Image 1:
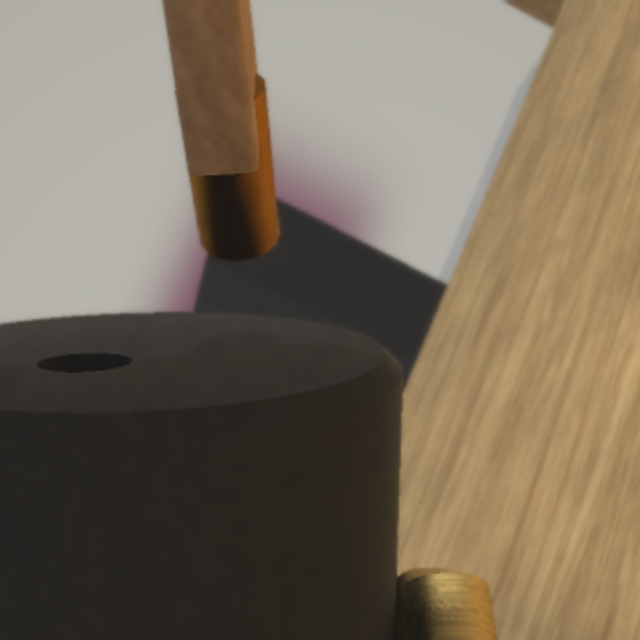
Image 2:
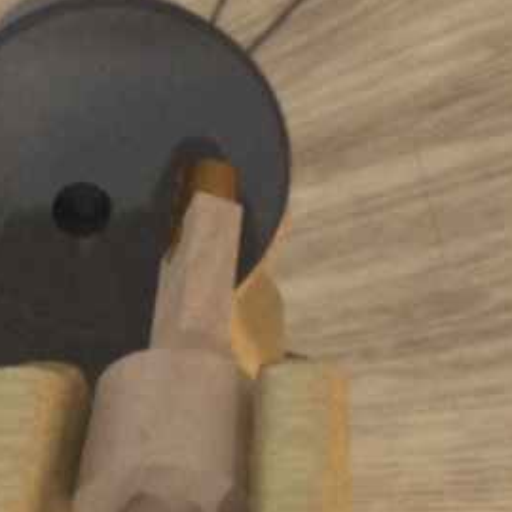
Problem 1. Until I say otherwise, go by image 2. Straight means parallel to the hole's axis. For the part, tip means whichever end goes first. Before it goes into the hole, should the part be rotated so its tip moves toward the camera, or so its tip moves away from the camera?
It should be rotated so its tip moves away from the camera.
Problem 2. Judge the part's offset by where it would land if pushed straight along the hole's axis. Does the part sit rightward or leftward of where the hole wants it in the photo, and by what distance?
Rightward, 12 mm
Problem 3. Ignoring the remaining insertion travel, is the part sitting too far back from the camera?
No.
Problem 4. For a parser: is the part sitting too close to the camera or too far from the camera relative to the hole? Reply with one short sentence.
It is too close to the camera.
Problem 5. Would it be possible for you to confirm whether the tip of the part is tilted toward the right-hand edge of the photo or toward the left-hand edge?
It is tilted toward the right-hand edge.
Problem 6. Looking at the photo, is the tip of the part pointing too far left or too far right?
It's pointing too far right.
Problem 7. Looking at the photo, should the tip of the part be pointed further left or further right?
It should be pointed further left.
